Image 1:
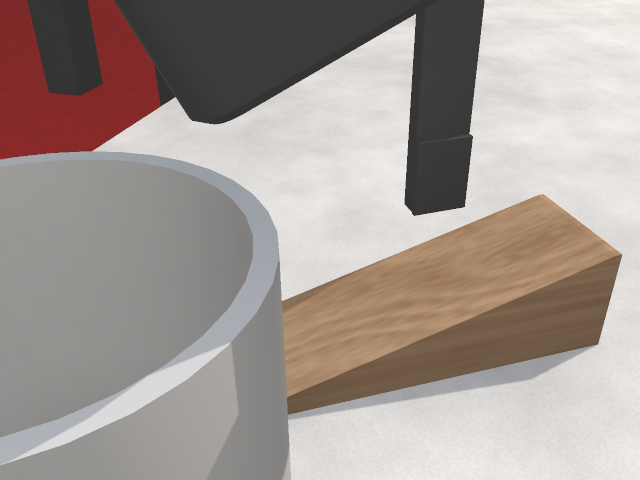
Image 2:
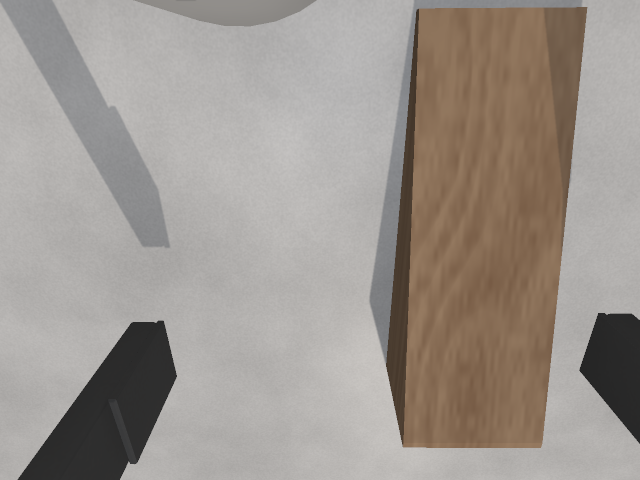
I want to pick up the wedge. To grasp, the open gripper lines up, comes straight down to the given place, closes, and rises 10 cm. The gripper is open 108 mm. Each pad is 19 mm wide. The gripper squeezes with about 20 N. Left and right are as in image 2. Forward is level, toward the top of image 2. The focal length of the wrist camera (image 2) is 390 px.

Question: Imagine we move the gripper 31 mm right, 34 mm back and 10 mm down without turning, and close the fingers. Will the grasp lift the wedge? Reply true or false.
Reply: true

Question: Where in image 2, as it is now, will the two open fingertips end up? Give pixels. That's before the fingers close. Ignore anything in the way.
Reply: [293, 412] and [633, 407]

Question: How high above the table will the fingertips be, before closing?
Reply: 19 mm
